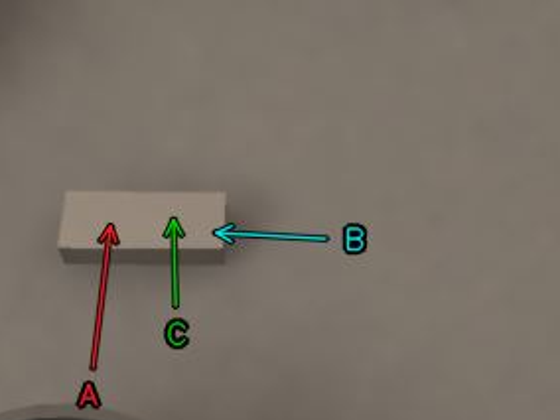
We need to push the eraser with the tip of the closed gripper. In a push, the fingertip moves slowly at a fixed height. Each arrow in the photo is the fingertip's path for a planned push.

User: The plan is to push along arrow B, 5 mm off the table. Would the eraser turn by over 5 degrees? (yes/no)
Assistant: no
